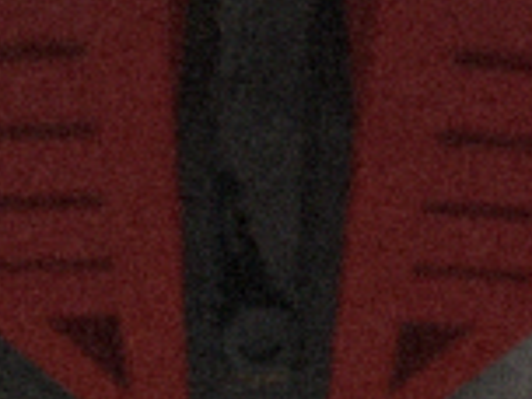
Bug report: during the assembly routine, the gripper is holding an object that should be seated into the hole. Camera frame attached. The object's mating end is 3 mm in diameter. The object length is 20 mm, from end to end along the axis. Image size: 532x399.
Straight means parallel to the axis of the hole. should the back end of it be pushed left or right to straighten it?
left

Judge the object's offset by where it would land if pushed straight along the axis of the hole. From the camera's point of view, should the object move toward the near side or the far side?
Toward the far side.
